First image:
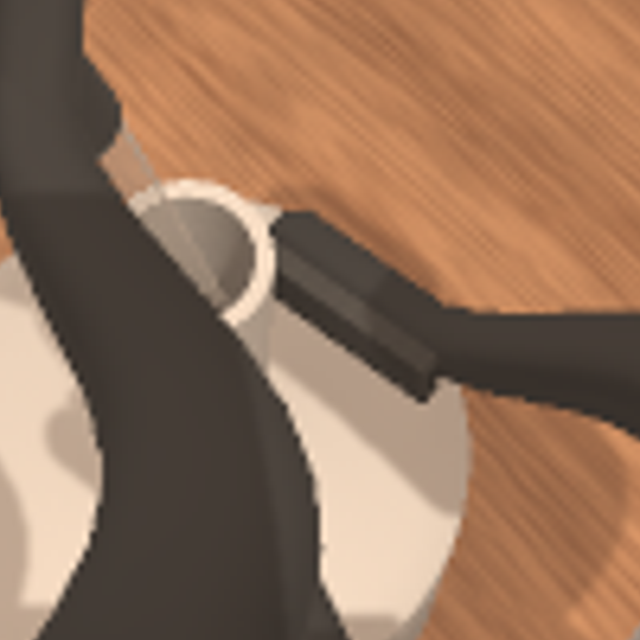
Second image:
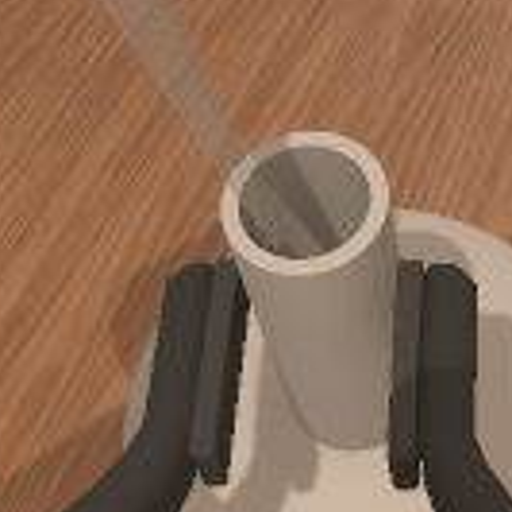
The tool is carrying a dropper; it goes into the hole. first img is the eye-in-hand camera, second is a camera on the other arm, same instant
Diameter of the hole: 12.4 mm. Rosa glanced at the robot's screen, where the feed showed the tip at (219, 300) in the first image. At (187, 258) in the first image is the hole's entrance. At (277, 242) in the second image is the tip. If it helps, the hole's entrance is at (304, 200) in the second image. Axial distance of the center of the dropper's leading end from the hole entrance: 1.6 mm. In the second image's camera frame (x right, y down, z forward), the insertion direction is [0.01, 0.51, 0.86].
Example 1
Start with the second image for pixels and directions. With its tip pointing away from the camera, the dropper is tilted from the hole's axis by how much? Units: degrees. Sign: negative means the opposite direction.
-13

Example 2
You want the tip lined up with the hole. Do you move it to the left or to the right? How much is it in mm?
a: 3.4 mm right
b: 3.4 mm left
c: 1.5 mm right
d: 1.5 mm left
a

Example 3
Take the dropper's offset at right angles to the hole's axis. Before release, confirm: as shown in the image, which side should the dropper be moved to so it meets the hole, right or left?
Right

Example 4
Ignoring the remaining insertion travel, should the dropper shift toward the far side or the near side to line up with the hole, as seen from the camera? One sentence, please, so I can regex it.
It should shift toward the far side.

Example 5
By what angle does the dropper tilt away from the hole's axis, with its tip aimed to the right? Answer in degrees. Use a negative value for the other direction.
10

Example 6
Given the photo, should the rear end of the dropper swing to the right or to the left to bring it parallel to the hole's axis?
right
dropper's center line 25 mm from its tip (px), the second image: (161, 36)
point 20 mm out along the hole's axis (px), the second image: (269, 64)
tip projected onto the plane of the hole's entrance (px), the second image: (279, 251)
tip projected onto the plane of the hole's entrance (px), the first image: (219, 307)
